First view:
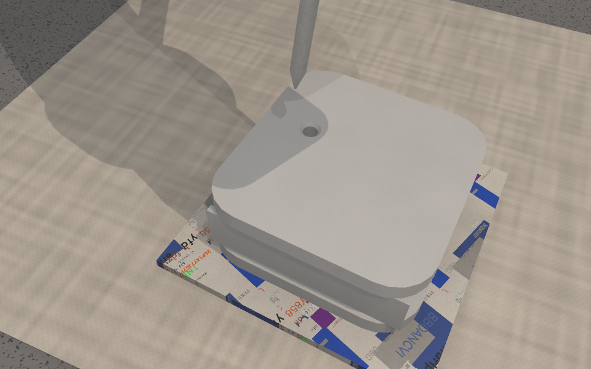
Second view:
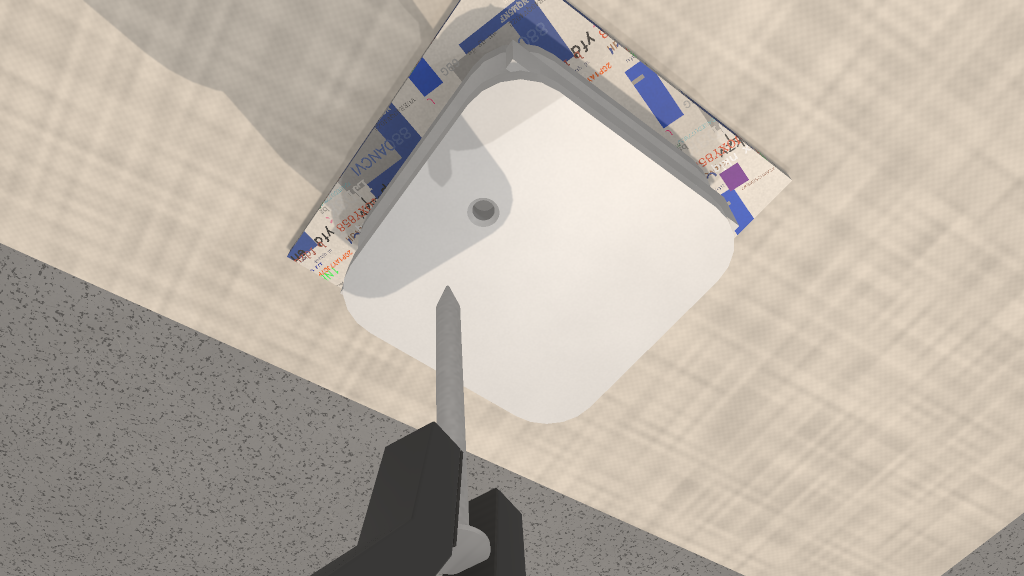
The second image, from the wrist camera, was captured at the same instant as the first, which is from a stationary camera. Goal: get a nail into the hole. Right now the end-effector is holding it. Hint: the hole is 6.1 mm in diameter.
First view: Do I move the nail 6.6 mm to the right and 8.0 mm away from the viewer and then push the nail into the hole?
Not yet. Tilt the nail's tail end 5.3° to the left and 4.2° away from the viewer, pivoting on its leading end. Then make that move, and guide it straight in.
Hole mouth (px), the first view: (310, 129)
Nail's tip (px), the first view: (295, 88)
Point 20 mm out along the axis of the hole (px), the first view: (313, 91)
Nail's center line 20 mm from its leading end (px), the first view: (302, 44)
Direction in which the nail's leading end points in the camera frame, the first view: [-0.12, 0.58, 0.81]
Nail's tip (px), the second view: (447, 286)
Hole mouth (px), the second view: (483, 212)
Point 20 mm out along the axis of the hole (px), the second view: (480, 248)
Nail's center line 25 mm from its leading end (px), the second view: (449, 354)
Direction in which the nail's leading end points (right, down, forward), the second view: [-0.08, -0.59, 0.80]
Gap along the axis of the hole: 27.7 mm
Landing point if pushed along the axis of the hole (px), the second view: (454, 234)
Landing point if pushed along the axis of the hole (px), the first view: (292, 142)
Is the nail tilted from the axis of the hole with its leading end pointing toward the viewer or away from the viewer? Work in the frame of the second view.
Toward
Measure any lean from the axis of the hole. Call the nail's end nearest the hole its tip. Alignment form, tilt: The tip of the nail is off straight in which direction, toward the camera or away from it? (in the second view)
The tip is off straight by 4.6° toward the camera.
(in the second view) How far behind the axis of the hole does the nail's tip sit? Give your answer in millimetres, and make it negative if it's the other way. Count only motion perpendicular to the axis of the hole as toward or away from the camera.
7.5
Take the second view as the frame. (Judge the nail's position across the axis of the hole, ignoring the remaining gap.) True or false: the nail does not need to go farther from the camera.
True
